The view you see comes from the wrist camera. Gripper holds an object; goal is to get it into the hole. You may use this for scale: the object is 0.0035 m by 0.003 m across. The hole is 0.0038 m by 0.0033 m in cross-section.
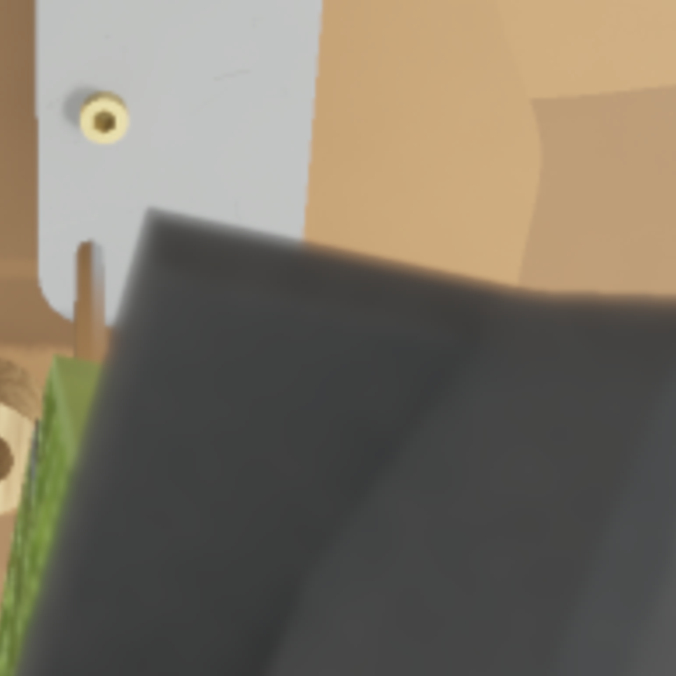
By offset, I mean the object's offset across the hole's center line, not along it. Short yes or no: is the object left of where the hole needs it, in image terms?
Yes
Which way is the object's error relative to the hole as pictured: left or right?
Left
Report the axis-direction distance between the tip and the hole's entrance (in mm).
37.6
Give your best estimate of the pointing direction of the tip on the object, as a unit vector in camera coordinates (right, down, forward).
[0.00, -0.50, 0.87]
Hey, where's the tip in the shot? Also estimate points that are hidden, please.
(89,251)
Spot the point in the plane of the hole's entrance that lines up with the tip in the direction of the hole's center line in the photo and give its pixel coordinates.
(90,121)
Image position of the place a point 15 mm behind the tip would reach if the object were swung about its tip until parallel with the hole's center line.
(89,316)
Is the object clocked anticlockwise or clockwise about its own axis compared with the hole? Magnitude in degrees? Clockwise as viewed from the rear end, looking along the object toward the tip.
Hard to tell from this view: probably between 36 degrees clockwise and 1 degree clockwise. I'd look again from closer, or from another side.
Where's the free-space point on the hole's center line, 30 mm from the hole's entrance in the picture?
(105,222)
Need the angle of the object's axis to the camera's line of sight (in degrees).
28
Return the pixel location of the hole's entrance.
(104,122)
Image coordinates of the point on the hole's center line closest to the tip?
(106,252)
